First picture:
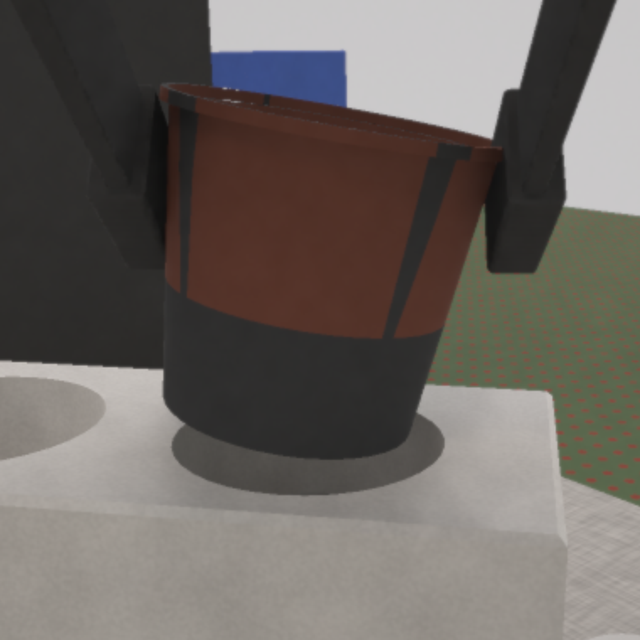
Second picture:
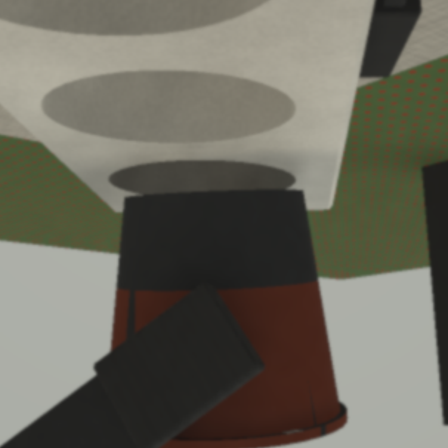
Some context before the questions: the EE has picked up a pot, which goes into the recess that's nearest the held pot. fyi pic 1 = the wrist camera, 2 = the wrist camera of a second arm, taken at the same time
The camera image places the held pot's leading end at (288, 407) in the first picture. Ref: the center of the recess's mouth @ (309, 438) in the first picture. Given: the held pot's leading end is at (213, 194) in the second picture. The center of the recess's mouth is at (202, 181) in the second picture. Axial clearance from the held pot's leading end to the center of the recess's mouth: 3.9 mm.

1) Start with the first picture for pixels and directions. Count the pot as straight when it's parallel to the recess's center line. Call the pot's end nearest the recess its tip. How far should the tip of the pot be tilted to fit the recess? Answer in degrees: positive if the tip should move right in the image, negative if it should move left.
+9°
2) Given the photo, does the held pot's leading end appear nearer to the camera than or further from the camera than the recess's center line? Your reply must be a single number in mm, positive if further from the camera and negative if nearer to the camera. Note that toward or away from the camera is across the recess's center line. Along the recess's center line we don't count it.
4.0
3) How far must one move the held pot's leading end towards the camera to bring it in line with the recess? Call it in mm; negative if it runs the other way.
4.0
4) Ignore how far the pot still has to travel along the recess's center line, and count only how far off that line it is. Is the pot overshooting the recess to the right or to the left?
left
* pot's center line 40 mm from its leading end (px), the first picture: (328, 172)
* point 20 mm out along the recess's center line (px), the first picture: (309, 320)
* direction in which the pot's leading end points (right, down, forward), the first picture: [-0.18, 0.96, 0.21]
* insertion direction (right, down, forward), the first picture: [-0.01, 0.98, 0.21]
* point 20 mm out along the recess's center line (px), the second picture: (201, 267)
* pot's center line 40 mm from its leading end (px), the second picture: (220, 376)
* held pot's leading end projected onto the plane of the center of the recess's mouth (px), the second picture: (213, 177)
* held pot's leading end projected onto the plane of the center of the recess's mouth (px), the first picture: (288, 429)
